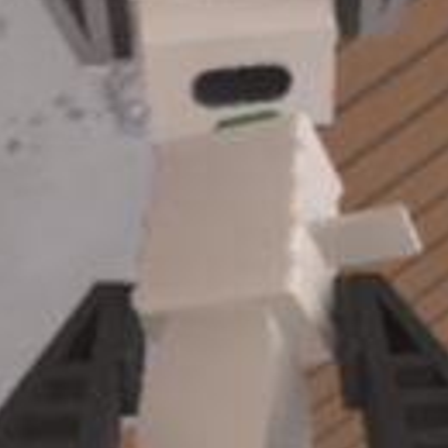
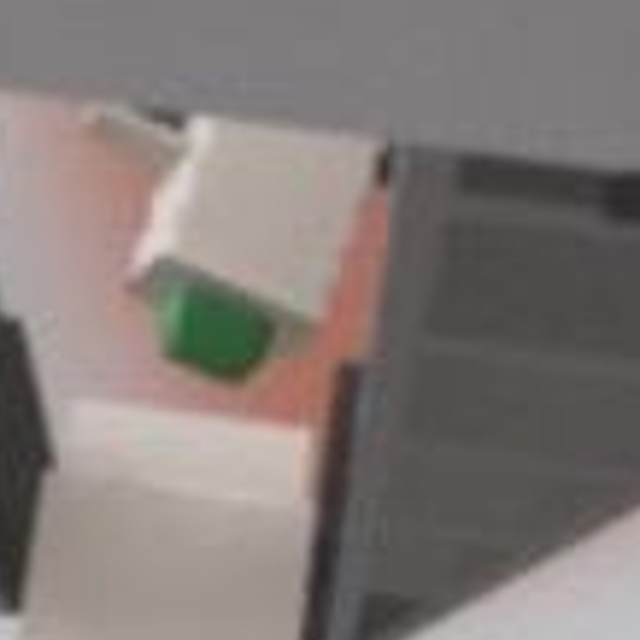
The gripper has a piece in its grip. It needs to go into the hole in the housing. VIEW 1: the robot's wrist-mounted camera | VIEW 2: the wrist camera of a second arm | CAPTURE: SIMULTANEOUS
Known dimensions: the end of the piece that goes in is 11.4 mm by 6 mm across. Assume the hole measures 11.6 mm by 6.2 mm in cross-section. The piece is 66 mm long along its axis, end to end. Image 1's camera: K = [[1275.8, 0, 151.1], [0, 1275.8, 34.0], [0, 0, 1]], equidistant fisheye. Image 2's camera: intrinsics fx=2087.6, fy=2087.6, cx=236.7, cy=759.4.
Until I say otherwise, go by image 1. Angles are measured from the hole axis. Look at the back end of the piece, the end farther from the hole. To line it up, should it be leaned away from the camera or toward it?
Away
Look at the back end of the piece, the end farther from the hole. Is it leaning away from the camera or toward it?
Toward it
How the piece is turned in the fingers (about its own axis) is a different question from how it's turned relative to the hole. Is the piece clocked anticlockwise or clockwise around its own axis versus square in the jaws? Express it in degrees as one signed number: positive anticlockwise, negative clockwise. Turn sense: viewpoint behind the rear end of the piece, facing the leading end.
20
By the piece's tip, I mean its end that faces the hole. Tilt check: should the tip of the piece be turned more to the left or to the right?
left
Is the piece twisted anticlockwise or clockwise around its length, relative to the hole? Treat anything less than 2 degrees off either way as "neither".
Anticlockwise
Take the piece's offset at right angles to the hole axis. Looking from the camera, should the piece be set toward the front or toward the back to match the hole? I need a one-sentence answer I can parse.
It should be set toward the back.
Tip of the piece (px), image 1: [251, 127]
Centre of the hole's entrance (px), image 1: [241, 86]
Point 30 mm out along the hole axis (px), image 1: [272, 288]
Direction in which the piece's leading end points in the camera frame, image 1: [0.11, -0.69, 0.72]
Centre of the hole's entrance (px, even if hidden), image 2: [195, 445]
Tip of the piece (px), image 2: [202, 367]
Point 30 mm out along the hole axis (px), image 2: [236, 170]
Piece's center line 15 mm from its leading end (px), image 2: [248, 233]
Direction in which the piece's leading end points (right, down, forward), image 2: [-0.31, 0.94, -0.15]
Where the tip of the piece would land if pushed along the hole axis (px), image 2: [191, 441]
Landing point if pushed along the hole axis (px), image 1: [244, 79]
